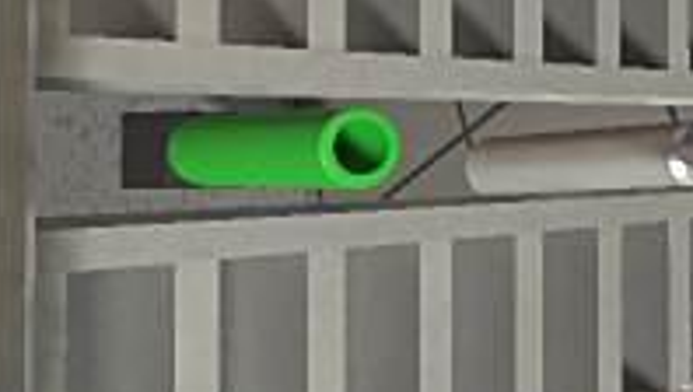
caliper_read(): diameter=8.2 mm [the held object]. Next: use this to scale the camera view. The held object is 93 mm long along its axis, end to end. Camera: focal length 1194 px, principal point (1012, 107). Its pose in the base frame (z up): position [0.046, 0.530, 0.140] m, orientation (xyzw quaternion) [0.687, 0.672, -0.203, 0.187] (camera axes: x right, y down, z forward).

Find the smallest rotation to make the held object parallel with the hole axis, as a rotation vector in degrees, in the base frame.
[0, 0, -2]

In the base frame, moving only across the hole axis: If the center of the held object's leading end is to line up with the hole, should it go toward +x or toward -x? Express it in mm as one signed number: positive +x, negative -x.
-3.0

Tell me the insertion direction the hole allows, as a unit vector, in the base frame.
[0.00, -1.00, 0.00]

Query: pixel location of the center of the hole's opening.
(361, 146)

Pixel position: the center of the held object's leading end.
(489, 166)

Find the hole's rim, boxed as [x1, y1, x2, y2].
[333, 118, 389, 175]

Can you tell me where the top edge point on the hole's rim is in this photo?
(362, 118)

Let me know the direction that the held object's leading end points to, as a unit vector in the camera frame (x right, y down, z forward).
[-0.84, 0.06, 0.53]

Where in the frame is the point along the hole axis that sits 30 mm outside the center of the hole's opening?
(481, 145)

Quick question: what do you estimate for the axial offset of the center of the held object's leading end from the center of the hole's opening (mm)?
31.7

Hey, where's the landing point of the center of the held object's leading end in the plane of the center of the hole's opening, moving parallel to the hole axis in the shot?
(362, 166)
